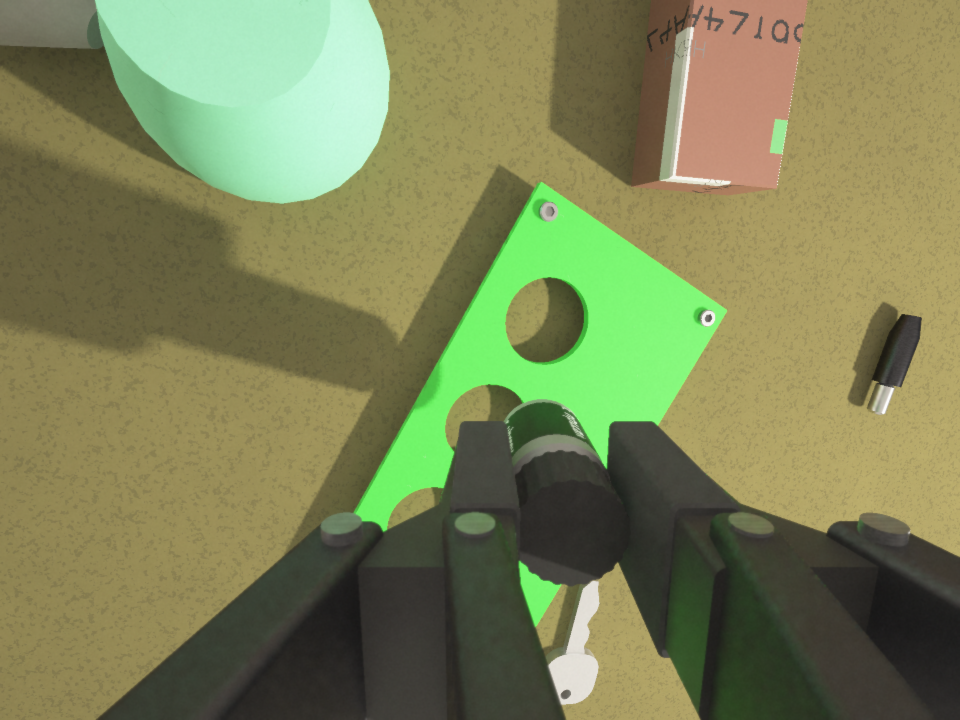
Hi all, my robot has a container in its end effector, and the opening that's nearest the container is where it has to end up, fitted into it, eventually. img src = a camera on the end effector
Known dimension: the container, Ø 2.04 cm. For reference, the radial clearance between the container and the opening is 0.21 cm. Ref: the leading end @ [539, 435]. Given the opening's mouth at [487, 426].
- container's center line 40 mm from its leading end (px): [567, 521]
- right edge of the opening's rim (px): [529, 422]
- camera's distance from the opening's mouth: 14.3 cm
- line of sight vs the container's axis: 22°
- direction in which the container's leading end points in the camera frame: [0.00, -0.22, 0.98]
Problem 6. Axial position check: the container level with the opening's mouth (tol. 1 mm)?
no
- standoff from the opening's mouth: 19.2 mm
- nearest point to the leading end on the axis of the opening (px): [506, 452]
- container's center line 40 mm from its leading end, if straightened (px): [618, 518]
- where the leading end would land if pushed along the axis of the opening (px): [517, 411]
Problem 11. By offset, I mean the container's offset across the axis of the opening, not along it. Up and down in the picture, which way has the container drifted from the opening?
Up
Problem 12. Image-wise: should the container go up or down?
Down
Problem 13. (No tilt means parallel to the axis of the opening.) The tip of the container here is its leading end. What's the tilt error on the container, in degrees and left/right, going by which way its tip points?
13° right
